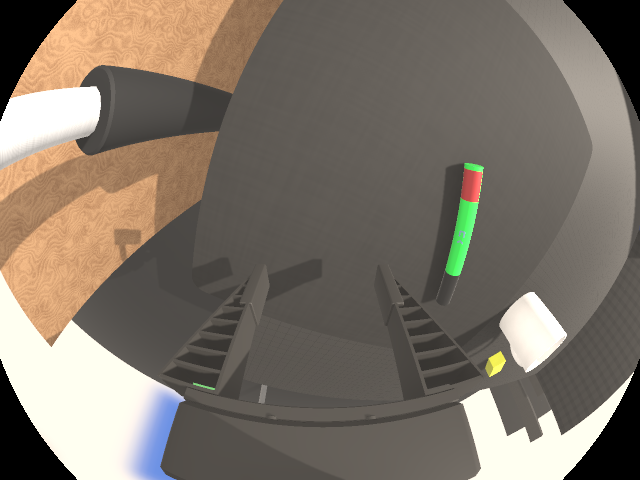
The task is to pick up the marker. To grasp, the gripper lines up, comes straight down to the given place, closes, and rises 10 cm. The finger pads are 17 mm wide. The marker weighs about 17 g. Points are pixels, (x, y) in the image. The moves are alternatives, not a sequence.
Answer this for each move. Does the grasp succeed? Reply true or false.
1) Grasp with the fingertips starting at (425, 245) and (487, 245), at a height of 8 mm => true
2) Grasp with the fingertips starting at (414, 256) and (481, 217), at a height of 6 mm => true
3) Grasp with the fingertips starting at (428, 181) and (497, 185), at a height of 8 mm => true
